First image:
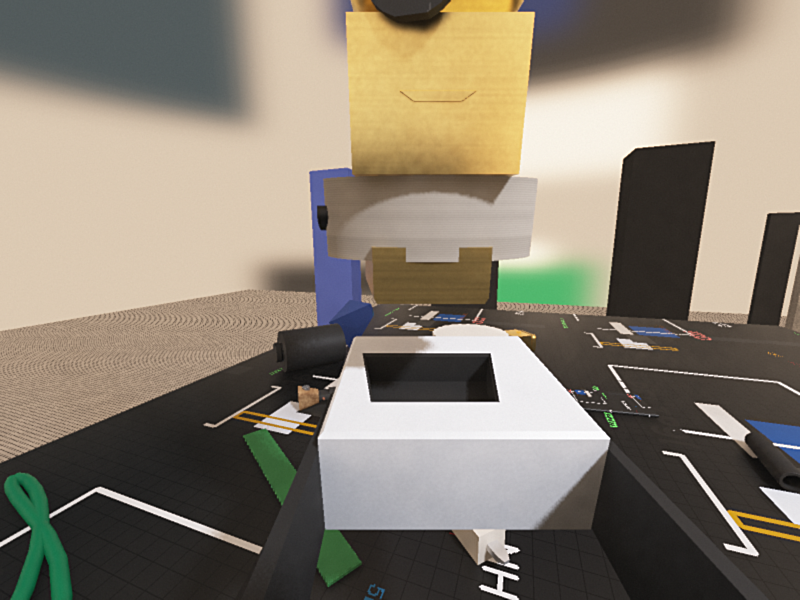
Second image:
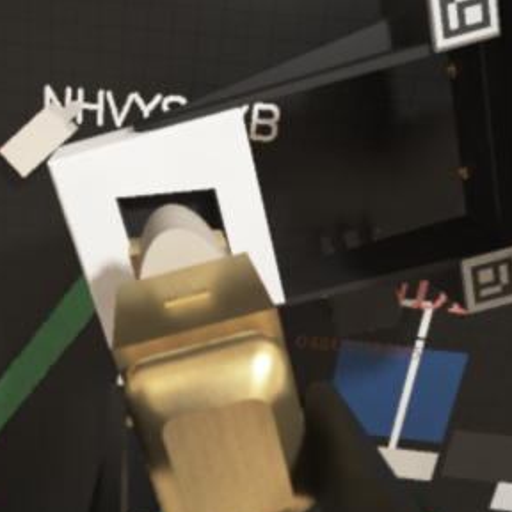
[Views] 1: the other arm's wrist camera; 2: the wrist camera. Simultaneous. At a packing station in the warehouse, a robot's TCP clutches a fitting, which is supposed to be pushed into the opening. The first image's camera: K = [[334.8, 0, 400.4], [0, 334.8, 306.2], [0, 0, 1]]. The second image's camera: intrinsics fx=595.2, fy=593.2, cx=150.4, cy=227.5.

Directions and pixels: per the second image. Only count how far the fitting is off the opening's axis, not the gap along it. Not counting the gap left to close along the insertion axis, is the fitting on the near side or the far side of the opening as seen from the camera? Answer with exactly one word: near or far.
far
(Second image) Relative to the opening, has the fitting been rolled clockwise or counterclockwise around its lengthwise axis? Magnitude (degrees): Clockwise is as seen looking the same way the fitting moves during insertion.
0°
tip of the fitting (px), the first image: (427, 292)
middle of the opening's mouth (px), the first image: (430, 374)
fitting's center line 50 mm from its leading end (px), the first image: (432, 53)
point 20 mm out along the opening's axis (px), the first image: (432, 301)
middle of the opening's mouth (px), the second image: (181, 250)
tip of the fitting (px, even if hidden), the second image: (189, 286)
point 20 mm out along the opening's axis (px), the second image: (187, 278)
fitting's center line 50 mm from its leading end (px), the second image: (216, 410)
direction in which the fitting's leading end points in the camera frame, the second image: [-0.03, -0.30, 0.95]
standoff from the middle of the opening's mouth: 22.3 mm
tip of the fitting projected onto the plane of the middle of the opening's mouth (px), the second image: (182, 254)
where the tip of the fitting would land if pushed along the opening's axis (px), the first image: (425, 374)
